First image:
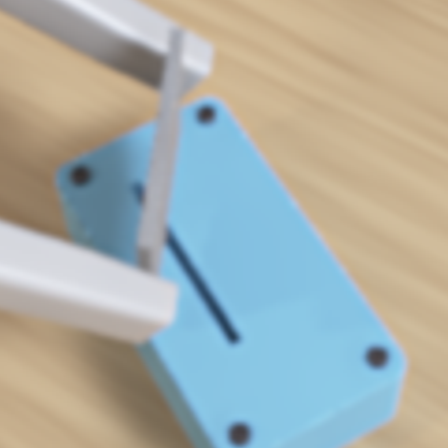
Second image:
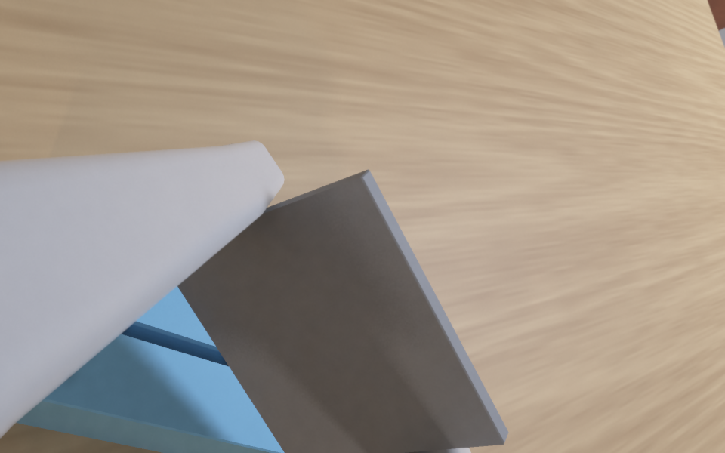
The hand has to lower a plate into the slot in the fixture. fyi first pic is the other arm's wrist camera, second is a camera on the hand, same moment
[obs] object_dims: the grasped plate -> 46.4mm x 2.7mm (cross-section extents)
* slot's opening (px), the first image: (183, 259)
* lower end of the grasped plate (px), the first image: (160, 230)
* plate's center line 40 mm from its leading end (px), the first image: (161, 144)
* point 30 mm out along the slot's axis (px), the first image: (175, 186)
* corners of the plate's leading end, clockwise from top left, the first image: (168, 135), (180, 136), (151, 333), (138, 331)
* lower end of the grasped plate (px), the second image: (230, 358)
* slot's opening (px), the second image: (226, 358)
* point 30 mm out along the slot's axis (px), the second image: (328, 326)
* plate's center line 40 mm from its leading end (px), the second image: (413, 319)
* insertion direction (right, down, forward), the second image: [-0.69, 0.30, 0.67]
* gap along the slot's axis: 8.5 mm
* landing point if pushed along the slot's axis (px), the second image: (204, 366)
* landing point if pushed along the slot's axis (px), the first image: (162, 250)
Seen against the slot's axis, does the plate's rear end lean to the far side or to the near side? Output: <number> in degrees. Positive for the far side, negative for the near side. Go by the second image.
7
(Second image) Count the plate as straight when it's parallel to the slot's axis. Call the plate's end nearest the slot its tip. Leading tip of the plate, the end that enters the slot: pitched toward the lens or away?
Toward the lens
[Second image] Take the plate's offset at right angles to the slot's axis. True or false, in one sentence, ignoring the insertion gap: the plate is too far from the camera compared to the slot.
False, it is not too far from the camera.
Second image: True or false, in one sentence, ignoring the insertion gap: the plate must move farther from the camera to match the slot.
True, it must move farther from the camera.
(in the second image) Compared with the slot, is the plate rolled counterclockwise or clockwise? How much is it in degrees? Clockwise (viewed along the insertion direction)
clockwise, 36 degrees
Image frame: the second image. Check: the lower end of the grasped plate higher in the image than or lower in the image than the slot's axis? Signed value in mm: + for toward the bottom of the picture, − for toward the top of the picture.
0.2
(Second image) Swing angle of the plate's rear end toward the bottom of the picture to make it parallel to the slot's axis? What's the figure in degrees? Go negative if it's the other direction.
-3
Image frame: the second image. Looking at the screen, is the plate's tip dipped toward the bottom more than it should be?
No
